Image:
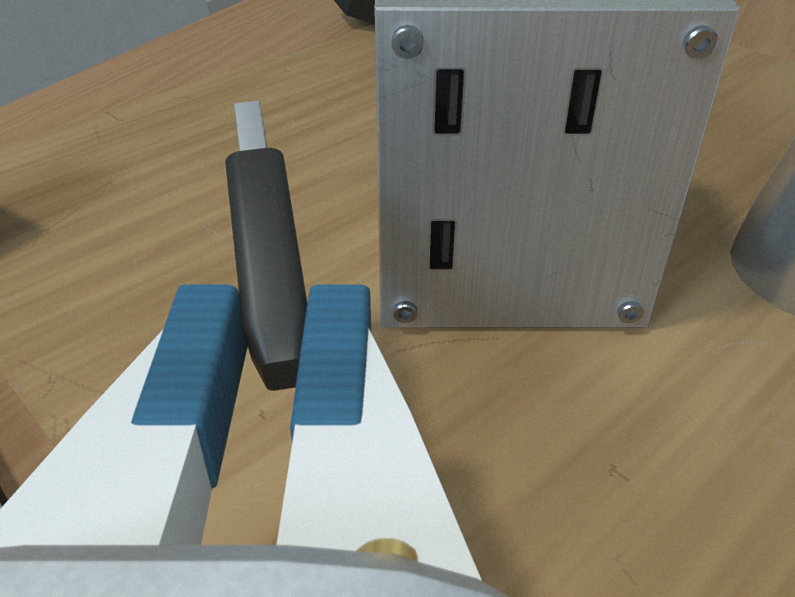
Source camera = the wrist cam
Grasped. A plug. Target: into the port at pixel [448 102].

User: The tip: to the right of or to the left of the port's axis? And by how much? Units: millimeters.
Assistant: 35 mm left

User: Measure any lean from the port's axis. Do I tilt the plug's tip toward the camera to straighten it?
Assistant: No.

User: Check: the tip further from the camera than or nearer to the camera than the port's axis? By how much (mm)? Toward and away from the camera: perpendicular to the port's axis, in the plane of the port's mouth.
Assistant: 8 mm further
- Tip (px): (251, 126)
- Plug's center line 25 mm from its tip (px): (266, 236)
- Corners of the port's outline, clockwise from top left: (436, 69), (464, 69), (460, 133), (434, 133)
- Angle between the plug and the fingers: 21 degrees
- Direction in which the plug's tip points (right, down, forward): [-0.20, -0.83, 0.52]
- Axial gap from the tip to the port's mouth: 4 mm
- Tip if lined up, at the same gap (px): (449, 111)
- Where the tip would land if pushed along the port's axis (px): (254, 117)
